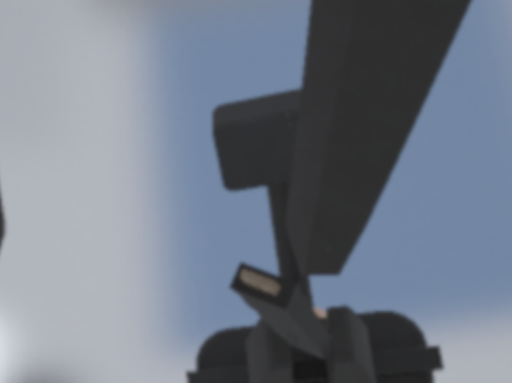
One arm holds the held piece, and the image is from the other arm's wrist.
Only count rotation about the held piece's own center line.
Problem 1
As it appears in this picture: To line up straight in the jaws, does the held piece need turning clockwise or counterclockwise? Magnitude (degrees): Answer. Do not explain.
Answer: counterclockwise, 30°
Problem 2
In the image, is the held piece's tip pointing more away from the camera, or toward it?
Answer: toward
